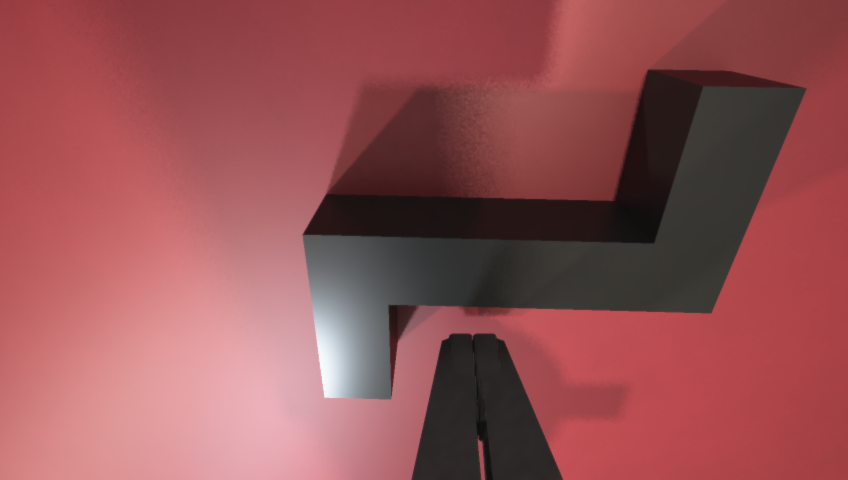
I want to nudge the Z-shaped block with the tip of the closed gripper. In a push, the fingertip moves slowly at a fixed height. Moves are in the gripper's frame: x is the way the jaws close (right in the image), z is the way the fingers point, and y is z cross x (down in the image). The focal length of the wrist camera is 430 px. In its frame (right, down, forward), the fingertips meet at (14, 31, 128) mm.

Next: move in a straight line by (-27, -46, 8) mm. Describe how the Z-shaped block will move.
It slides, and turns clockwise by about 25° (seen from above).

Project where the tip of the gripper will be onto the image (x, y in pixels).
(370, 202)

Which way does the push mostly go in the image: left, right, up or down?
up

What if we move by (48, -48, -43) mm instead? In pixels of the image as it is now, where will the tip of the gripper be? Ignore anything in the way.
(836, 374)

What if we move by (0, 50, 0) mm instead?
(465, 430)
